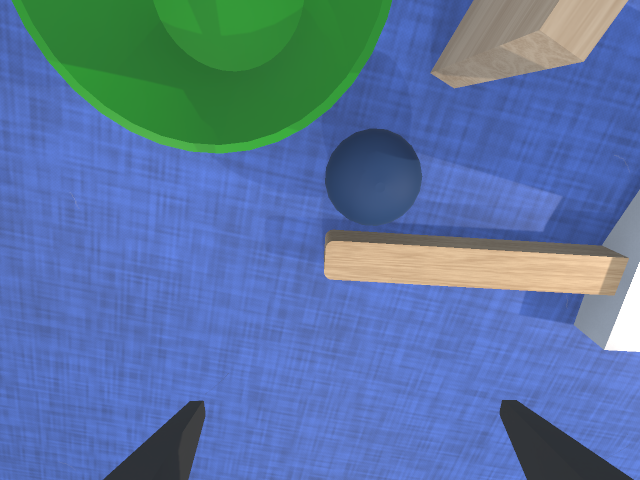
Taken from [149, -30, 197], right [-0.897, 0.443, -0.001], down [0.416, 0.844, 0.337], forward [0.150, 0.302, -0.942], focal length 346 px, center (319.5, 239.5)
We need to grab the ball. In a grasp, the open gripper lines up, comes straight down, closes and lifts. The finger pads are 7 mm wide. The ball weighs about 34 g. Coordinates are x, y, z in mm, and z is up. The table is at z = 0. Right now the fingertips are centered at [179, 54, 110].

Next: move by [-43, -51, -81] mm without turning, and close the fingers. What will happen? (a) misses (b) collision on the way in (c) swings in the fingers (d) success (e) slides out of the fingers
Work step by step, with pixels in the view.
Open fingertips: [275, 170] and [474, 169]
Their height above the table: 29 mm
Way in: clear.
The fingers overlap it by 18 mm from their tips.
Width at the pads: 45 mm
Once gripped, the pads press on it about 15° from head-on.
Weight: about 34 g
Center of mass: [372, 178], 5 mm horizontally from the middle of where it's gripped
The pads can hold that.
Answer: d
